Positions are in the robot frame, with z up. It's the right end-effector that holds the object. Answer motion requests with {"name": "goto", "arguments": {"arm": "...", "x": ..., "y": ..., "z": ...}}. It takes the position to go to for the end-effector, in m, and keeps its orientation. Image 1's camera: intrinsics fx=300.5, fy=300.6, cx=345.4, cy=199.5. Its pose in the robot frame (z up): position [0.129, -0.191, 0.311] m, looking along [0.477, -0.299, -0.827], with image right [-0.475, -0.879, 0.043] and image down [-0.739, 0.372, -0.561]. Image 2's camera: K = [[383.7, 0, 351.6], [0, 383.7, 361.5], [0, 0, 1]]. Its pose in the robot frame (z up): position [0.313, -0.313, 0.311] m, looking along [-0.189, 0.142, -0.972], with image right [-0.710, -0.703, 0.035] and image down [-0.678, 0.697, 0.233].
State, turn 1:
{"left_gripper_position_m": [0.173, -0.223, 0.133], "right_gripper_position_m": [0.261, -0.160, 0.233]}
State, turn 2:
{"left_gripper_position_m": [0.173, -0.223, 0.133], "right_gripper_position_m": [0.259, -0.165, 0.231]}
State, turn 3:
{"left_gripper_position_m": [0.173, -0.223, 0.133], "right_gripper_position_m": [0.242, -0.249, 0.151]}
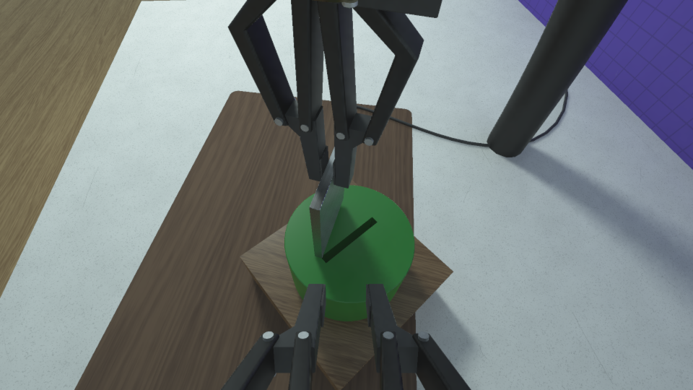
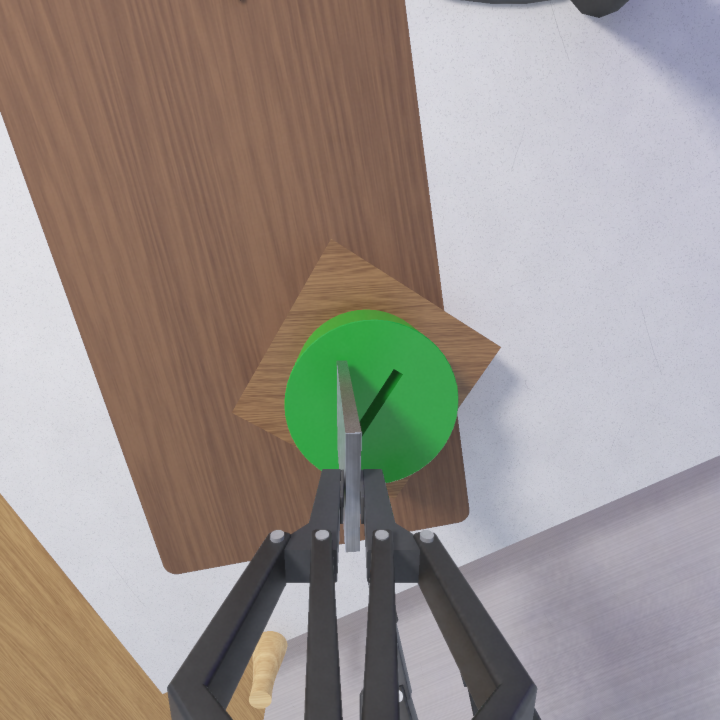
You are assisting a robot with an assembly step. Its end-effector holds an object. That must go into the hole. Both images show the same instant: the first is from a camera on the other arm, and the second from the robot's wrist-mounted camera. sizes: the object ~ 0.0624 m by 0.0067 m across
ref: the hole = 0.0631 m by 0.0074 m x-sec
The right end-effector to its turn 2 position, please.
{"name": "goto", "arguments": {"arm": "right", "x": 0.259, "y": -0.165, "z": 0.231}}
